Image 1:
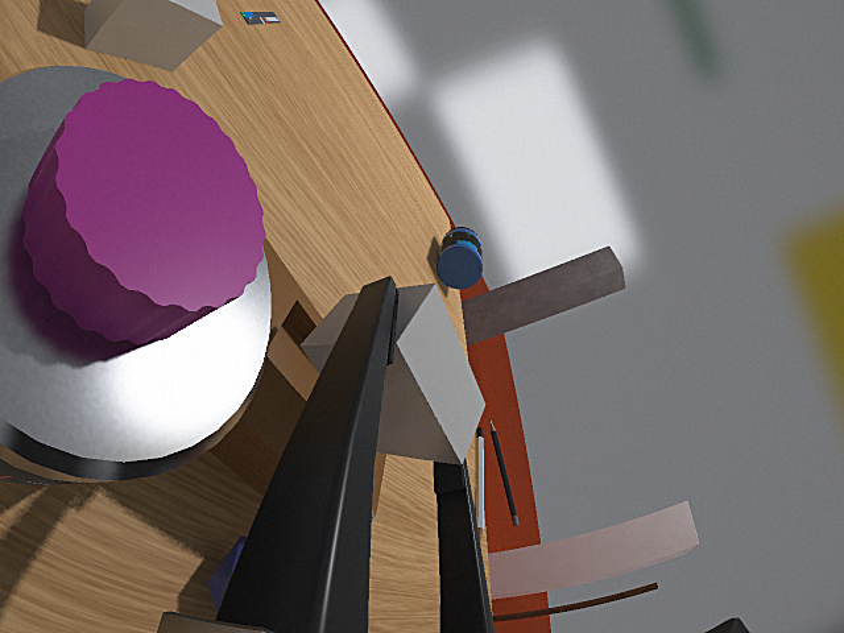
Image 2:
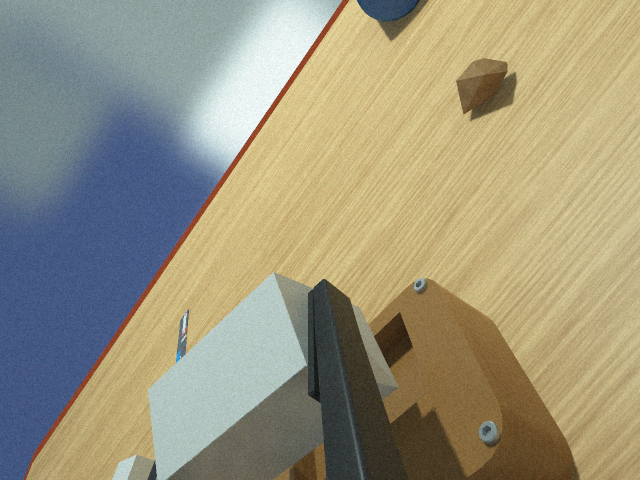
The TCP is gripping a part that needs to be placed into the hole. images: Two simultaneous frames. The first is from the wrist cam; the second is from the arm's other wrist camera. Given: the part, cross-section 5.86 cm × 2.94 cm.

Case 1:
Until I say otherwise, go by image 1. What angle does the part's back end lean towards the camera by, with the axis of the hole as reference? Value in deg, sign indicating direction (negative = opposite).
+13

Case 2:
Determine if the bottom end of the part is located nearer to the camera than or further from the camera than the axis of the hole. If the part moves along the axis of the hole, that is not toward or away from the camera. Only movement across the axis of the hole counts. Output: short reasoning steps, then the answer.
Image 1: leading end at [359, 377], hole at [328, 381]
Image 2: leading end at [312, 396], hole at [349, 405]
Let g be the gap along the axis, d the offset away from image 1's camera, and s the offset downward in image 1
s ≈ 2.3 mm
In image 1 it looks 12.2 mm out along the axis: 0.83 g + 0.56 d = 12.2
In image 2 it looks 2.3 mm across the axis (down is positive): -0.97 d - 0.24 s = 2.3
Solving: g = 16.7 mm, d = -2.9 mm
So: Nearer

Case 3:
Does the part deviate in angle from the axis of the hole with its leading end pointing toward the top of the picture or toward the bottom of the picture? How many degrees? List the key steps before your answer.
Leading end at [359, 377]
30 mm back along its center line: [425, 379]
If it were straight, that would be at [428, 355]
The difference has a component of 21.8 px toward the bottom of the picture
At about 2.81 px/mm, that's 21.8 / 2.81 = 7.8 mm
Its back end leans asin(7.8 / 30) = 15° that way, so its leading end points toward the top of the picture
So: 15 deg up

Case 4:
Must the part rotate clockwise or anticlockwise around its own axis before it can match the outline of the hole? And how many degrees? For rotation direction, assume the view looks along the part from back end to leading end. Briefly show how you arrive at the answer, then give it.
Across its leading end, its midline runs from [340, 405] to [376, 352]
Matched to the hole, that would run from [341, 406] to [376, 351]
So it's rolled about 2° clockwise
So: 2 deg anticlockwise

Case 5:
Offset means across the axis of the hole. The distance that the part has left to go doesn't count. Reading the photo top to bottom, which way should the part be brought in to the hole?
Toward the top

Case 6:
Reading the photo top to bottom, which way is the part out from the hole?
Toward the bottom
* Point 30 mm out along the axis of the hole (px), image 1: [389, 361]
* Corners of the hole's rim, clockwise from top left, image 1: [297, 299], [374, 400], [361, 459], [264, 353]
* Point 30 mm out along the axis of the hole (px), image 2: [279, 372]
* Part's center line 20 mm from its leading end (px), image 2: [268, 388]
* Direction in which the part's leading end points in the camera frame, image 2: [0.64, 0.35, 0.68]
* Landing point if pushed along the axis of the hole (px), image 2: [351, 414]
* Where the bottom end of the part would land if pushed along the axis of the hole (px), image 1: [326, 388]
